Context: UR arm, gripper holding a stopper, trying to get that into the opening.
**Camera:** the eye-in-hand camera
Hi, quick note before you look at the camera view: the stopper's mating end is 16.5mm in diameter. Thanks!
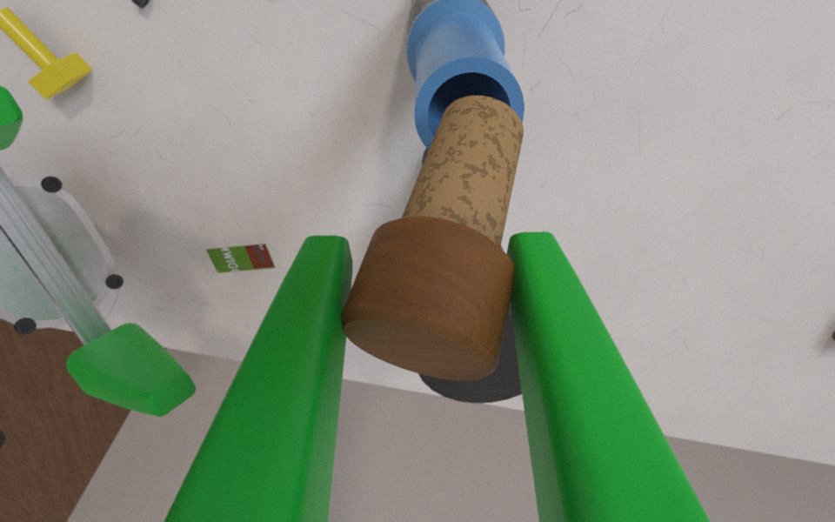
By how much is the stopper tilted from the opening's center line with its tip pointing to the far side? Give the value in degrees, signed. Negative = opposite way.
-18

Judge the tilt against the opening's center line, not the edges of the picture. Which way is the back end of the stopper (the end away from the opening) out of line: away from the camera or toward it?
Away from the camera
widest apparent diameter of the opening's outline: 85 px
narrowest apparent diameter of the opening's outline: 79 px
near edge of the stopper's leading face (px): [469, 96]
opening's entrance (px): [469, 115]
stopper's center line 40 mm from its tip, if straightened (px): [516, 263]
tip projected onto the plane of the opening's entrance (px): [475, 106]
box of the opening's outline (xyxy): [428, 72, 510, 153]
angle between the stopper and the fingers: 19 deg

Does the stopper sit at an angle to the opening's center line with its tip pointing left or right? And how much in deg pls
right, 22 deg
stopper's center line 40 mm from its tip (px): [422, 325]
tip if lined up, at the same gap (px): [474, 139]
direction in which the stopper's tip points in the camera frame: [0.28, -0.84, 0.46]

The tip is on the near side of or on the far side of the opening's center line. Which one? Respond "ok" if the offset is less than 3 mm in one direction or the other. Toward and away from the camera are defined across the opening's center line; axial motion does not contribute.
ok

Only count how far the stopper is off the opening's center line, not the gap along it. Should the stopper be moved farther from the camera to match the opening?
Yes
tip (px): [481, 129]
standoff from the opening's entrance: 12.3 mm
